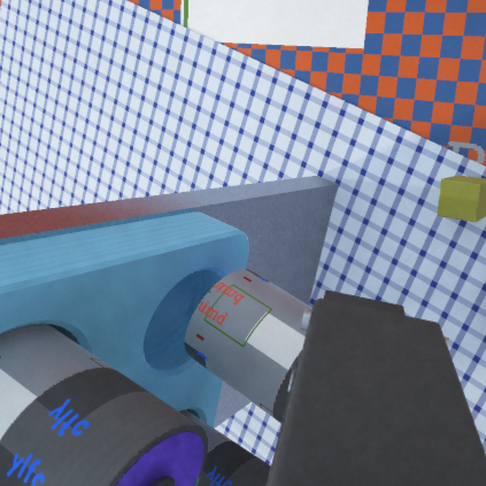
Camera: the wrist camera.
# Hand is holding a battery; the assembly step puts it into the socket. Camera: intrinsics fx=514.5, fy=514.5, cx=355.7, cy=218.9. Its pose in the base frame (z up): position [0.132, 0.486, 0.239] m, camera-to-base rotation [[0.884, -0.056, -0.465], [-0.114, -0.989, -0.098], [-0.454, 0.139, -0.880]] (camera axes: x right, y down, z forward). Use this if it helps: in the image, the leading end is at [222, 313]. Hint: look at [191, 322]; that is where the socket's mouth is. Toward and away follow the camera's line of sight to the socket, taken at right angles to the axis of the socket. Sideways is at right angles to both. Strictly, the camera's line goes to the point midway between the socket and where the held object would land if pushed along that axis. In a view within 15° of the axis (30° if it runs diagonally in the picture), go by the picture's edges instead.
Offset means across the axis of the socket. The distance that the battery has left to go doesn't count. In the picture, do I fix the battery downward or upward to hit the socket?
Fix it downward in the picture.
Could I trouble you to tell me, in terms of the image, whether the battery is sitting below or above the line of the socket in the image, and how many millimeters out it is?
Above, 7.1 mm
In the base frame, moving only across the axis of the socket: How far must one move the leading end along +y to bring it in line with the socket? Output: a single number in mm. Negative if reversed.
-5.6
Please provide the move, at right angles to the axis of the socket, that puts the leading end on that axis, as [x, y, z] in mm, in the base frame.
[-2.4, -5.6, 3.8]
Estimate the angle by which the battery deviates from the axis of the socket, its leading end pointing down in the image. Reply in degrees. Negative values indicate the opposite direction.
-5
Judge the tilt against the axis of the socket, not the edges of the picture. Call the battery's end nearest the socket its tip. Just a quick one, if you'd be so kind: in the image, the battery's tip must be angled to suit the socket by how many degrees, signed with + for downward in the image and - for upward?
+5°
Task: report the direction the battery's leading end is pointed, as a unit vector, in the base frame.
[-0.87, 0.49, 0.01]
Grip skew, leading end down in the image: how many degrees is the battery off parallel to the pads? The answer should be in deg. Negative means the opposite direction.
-8
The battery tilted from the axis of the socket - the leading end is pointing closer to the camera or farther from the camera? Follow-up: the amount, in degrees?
closer, 4°
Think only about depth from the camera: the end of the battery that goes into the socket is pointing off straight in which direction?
Toward the camera
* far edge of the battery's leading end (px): [241, 324]
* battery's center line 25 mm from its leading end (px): [282, 353]
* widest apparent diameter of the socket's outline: 114 px
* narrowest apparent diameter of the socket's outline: 61 px
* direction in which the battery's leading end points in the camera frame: [-0.83, -0.43, 0.35]
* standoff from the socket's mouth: 8.8 mm
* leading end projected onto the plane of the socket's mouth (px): [202, 302]
